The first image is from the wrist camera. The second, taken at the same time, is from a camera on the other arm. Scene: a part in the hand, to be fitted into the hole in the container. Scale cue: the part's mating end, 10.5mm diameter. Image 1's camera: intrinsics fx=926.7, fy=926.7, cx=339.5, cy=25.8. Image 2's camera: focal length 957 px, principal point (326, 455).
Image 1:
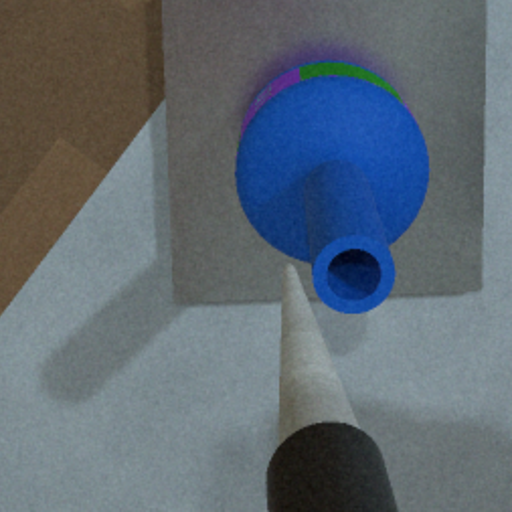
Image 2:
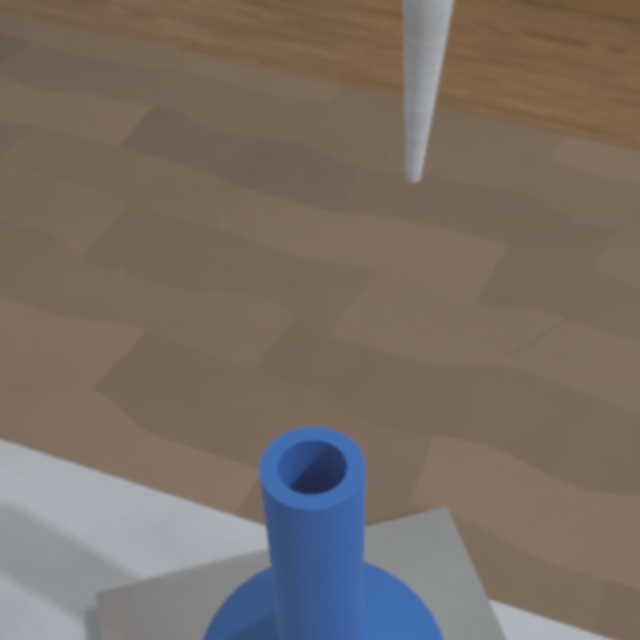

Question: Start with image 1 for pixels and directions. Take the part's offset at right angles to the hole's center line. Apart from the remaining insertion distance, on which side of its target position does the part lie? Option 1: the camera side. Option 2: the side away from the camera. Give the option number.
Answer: 1

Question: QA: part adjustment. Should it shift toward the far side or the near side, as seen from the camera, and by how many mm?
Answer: Far side, 22 mm

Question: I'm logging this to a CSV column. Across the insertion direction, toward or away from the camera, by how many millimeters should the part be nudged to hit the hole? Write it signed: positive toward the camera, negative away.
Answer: -22

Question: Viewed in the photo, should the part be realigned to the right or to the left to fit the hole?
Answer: Right

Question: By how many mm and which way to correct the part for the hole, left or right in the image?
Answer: 12 mm right

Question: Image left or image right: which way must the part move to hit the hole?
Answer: Image right

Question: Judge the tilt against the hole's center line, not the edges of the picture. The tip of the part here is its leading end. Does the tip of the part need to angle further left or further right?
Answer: Further right
